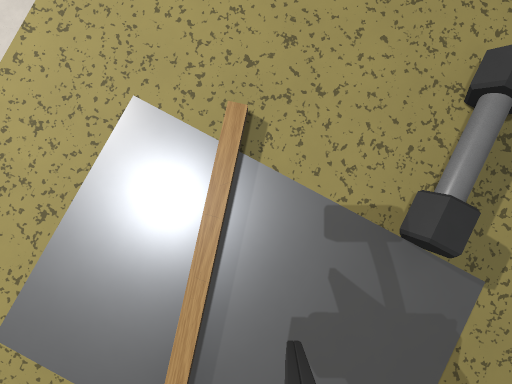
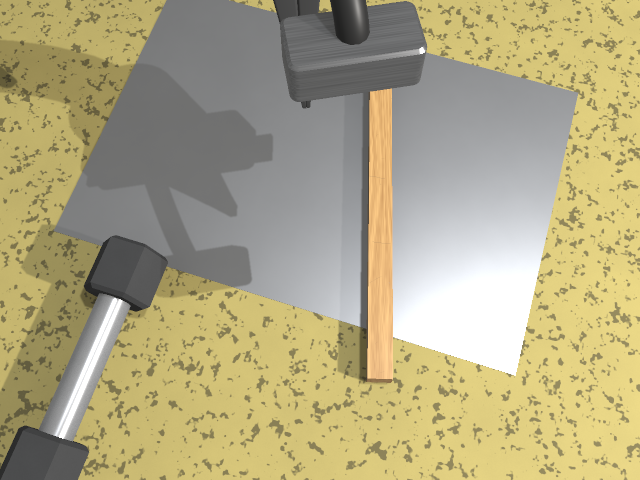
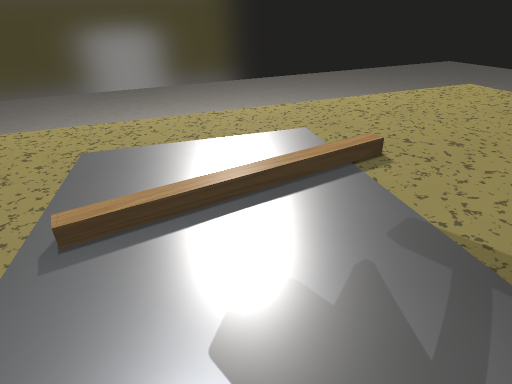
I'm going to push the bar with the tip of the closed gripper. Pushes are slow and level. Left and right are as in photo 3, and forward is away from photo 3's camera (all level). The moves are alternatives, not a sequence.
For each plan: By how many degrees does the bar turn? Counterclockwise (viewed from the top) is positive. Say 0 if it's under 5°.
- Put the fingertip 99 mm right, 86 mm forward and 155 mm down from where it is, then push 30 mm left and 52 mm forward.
13
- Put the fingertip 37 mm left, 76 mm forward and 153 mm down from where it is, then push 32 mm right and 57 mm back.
-18
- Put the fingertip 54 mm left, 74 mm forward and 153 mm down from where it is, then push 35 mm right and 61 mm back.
18
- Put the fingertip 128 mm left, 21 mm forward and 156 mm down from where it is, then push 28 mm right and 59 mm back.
17
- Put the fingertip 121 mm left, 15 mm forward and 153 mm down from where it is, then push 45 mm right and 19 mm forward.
0
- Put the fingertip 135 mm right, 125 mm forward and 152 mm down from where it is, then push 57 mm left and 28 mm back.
0
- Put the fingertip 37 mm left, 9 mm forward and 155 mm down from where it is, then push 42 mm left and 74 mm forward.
-27
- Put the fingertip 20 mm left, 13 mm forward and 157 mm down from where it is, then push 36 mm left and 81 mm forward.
-22
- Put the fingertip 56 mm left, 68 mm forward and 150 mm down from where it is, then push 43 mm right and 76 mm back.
25
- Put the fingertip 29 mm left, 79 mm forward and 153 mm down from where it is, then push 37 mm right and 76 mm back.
-27
